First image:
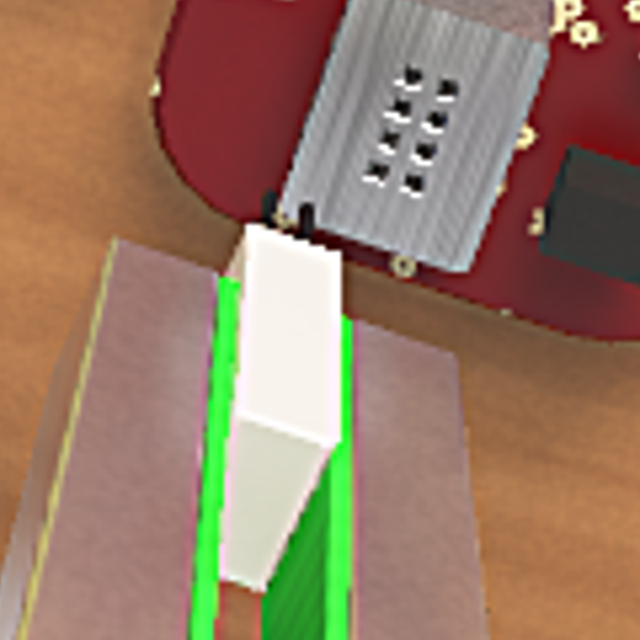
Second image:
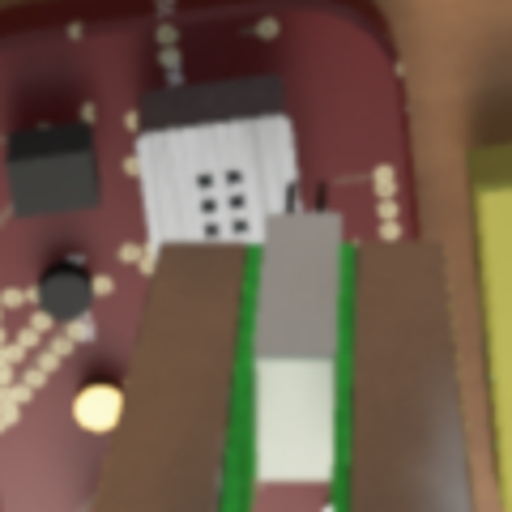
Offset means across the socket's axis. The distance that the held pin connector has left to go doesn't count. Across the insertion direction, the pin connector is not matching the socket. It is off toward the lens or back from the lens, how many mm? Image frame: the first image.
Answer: Back from the lens, 4 mm.
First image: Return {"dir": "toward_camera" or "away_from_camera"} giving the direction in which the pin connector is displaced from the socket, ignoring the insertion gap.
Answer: {"dir": "away_from_camera"}
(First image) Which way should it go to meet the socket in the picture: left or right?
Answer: Right
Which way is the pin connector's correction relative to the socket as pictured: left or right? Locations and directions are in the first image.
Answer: Right
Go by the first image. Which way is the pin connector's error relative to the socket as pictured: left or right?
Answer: Left
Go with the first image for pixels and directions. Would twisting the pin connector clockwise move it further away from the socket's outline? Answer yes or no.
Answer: Yes
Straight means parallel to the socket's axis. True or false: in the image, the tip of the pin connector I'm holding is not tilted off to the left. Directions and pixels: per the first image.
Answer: False
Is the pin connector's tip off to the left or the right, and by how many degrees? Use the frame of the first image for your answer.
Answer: The left, 7°
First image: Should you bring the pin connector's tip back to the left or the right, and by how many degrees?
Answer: The right, 7°
